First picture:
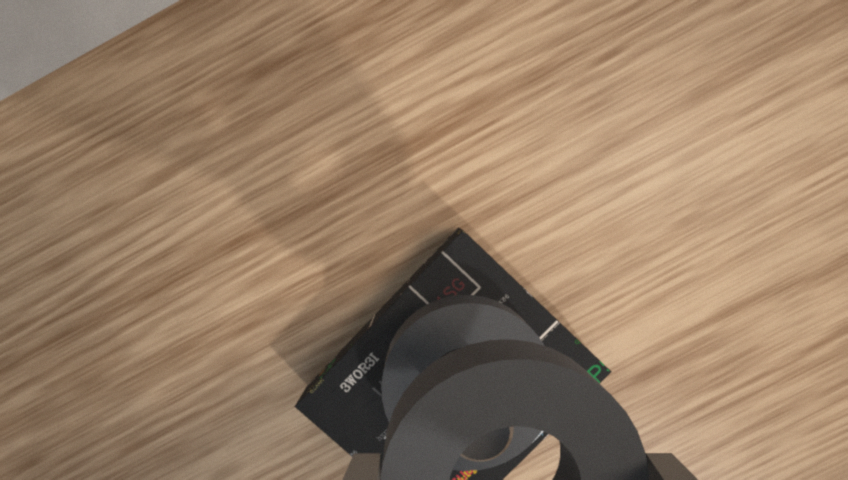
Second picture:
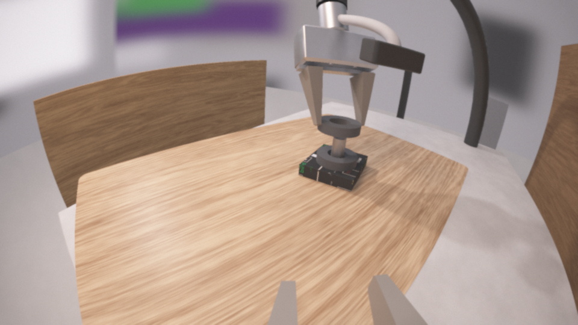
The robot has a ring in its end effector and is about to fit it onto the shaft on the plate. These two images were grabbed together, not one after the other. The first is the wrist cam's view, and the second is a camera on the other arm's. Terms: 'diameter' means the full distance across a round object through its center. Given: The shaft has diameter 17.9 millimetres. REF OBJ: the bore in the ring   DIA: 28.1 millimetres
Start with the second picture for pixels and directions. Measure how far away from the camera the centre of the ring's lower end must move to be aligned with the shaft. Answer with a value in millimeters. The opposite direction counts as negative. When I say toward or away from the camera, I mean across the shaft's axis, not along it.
+1.8

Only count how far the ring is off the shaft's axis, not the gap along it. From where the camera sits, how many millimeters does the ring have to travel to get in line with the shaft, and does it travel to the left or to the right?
3.2 mm, to the right

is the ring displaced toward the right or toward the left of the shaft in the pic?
toward the left

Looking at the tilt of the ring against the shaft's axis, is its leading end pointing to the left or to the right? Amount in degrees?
Right, 0.3°
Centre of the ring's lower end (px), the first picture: [502, 453]
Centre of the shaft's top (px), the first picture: [481, 432]
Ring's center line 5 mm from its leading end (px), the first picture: [507, 467]
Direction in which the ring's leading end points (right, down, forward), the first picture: [-0.02, -0.09, 1.00]
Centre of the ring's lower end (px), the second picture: [338, 130]
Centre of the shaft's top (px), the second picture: [340, 136]
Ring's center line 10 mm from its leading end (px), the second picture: [339, 123]
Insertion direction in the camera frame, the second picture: [-0.06, 0.89, 0.46]
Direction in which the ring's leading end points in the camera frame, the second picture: [-0.05, 0.89, 0.46]
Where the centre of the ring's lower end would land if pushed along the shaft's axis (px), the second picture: [337, 136]
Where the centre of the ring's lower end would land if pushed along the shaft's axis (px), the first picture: [494, 432]
